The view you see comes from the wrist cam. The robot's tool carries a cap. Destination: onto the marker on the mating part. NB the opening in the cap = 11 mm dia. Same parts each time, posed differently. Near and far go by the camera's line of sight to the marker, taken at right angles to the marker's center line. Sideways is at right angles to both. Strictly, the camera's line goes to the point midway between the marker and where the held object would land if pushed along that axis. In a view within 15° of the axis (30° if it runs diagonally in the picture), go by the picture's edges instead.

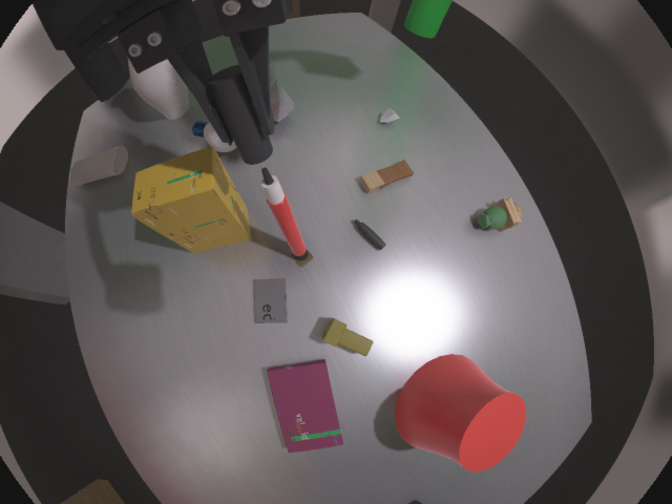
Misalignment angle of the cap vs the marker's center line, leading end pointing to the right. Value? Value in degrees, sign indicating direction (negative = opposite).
0.0
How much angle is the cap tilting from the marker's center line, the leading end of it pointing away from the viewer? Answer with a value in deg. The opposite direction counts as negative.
0.0
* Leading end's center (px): (257, 153)
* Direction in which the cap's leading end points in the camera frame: [0.05, 0.41, 0.91]

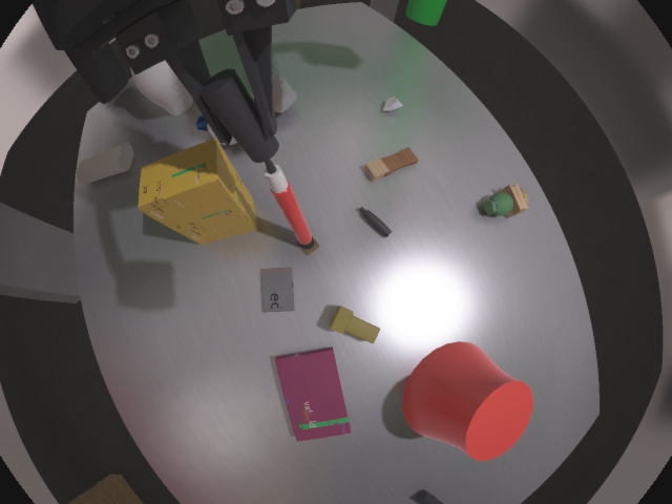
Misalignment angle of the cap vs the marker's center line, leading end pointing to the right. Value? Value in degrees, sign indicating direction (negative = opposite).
7.5
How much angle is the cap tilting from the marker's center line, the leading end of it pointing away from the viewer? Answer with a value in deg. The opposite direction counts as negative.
2.0
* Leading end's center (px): (264, 150)
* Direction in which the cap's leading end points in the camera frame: [0.20, 0.28, 0.94]

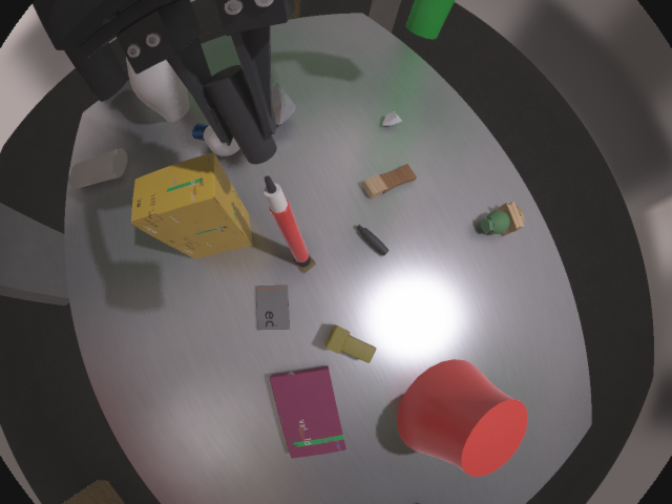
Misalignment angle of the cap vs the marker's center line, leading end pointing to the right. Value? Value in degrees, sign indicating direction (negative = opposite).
4.9
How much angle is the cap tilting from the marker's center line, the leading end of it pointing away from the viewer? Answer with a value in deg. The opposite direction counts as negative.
-2.6
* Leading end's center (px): (261, 153)
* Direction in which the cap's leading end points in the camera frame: [0.15, 0.41, 0.90]

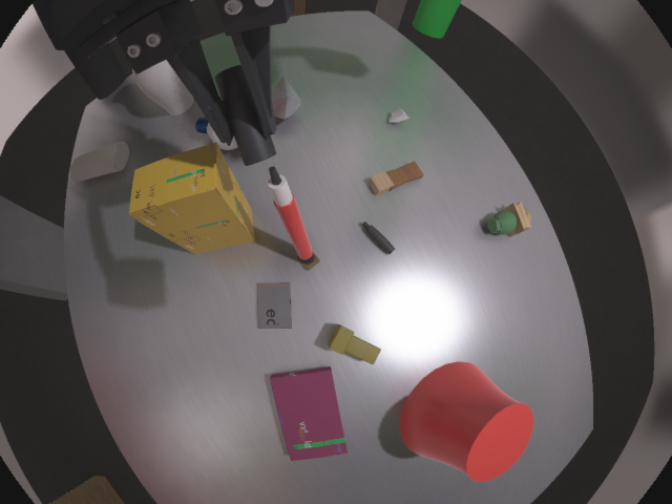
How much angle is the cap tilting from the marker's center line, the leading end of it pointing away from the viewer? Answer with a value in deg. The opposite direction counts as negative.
-33.9
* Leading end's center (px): (260, 159)
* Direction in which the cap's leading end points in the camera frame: [0.24, 0.81, 0.53]

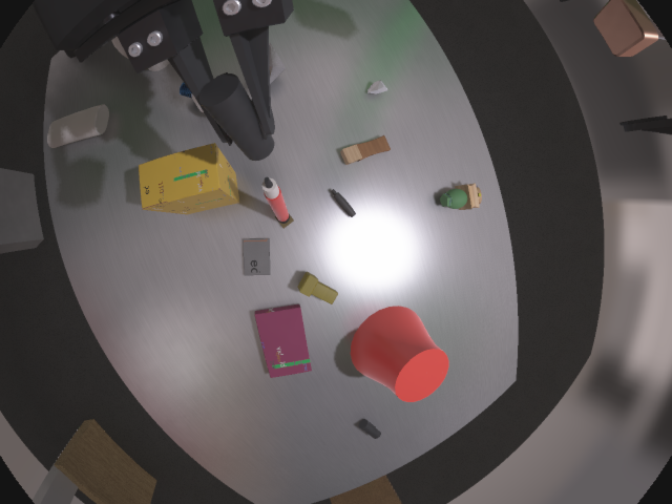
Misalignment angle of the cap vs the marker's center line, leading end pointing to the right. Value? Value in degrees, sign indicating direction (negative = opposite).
8.7
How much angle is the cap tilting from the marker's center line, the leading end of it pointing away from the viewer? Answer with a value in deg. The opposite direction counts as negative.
-5.7
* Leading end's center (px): (259, 147)
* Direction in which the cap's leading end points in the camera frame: [0.07, 0.10, 0.99]

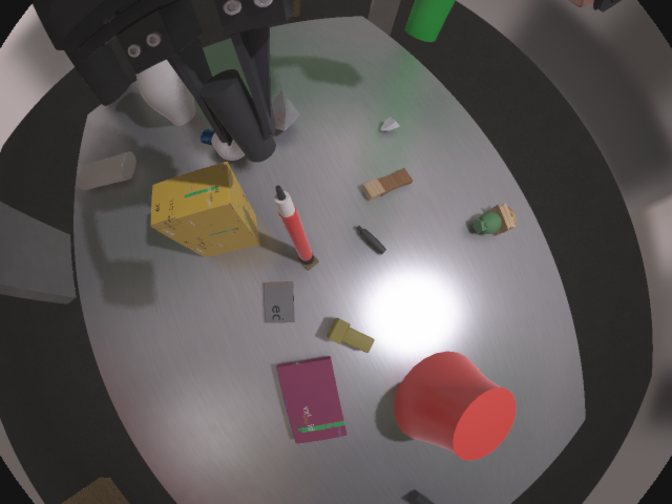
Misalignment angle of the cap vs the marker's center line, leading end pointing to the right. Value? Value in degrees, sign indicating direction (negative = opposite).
7.3
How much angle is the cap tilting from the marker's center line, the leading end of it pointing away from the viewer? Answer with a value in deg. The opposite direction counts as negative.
7.9
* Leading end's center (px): (261, 149)
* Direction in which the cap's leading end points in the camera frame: [0.11, 0.23, 0.97]

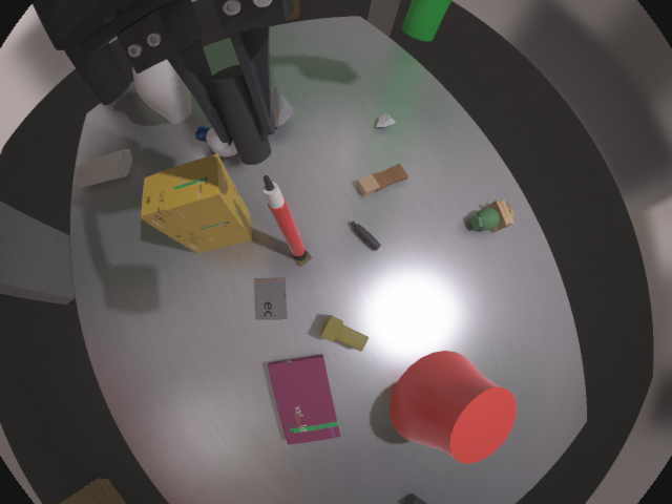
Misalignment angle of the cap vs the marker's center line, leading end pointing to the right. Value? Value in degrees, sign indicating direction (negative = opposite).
-2.5
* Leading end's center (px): (255, 154)
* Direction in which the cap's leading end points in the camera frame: [0.01, 0.42, 0.91]

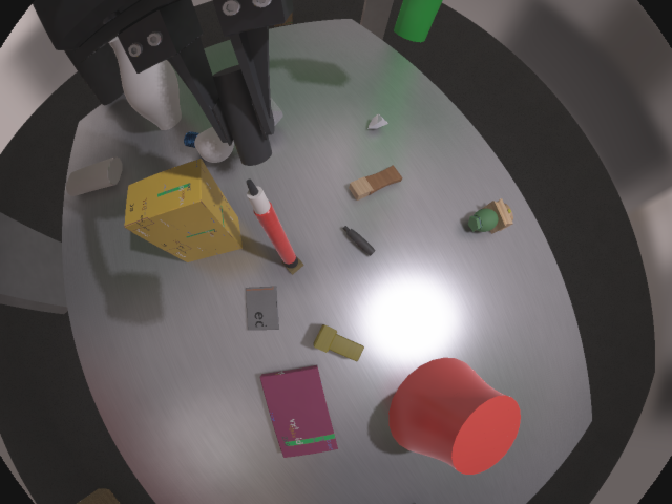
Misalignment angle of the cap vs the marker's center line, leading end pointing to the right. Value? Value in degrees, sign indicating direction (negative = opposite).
-4.4
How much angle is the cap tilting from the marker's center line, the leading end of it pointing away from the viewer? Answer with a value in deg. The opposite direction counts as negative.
-7.6
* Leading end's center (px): (256, 156)
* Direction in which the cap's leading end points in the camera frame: [0.05, 0.56, 0.83]
